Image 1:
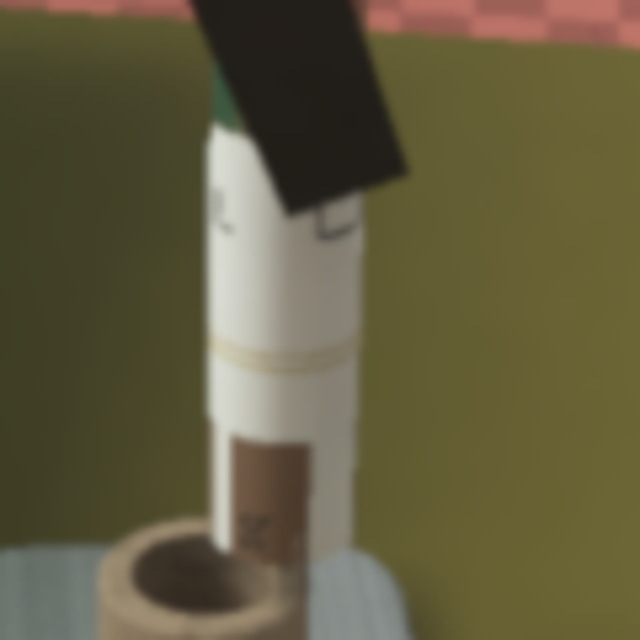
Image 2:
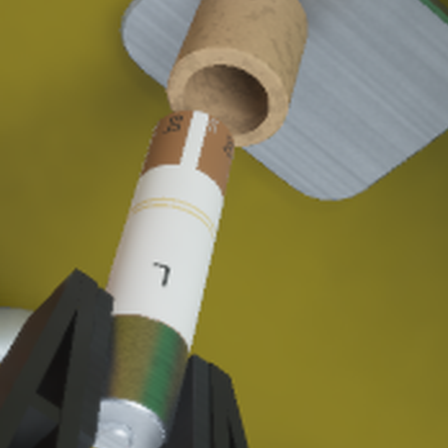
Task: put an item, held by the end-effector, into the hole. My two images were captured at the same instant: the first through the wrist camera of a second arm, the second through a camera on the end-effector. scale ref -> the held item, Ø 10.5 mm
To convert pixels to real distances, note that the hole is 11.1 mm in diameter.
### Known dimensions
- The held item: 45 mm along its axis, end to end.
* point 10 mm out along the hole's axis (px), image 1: [205, 459]
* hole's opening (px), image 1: [204, 573]

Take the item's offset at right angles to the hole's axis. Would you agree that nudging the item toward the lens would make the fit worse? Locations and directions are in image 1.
No

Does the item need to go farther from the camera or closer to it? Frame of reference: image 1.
Closer to the camera, by 0.7 mm.
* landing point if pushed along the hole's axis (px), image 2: [199, 124]
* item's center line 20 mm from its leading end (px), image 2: [163, 256]
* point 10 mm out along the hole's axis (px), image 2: [209, 150]
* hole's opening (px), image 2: [226, 100]

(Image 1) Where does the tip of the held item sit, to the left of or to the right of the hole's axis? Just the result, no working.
right

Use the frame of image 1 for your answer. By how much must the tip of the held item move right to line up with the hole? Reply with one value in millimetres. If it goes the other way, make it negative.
-5.6
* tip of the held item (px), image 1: [281, 534]
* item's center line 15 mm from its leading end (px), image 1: [284, 350]
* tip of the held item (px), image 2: [194, 140]
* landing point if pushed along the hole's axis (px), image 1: [280, 570]

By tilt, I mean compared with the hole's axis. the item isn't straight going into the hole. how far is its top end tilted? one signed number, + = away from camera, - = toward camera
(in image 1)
+4°

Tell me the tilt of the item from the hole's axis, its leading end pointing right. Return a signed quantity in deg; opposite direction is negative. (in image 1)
1
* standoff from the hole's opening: 3.2 mm

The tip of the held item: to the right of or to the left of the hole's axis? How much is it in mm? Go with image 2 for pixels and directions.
2.2 mm left

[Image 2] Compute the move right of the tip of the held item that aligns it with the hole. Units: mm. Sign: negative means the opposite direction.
2.2
